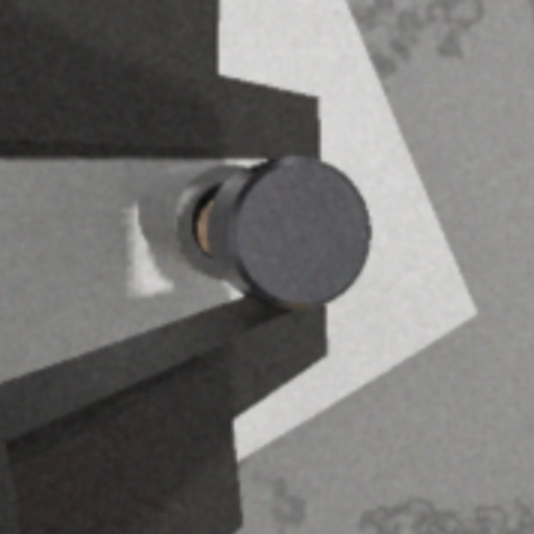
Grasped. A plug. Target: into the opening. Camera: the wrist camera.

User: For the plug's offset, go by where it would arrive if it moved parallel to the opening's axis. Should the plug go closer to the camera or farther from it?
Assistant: Farther
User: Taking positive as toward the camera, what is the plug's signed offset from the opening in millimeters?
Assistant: +1.8 mm
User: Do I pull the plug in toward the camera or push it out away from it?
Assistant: Push it out away from the camera, 1.8 mm.
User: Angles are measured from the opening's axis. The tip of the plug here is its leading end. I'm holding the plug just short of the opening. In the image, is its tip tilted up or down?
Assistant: Down
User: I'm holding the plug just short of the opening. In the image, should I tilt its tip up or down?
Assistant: Up
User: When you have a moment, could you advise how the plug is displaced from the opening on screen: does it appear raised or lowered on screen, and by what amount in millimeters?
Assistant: Lowered, 1.2 mm
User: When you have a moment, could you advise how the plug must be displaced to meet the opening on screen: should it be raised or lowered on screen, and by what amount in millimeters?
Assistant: Raised, 1.2 mm
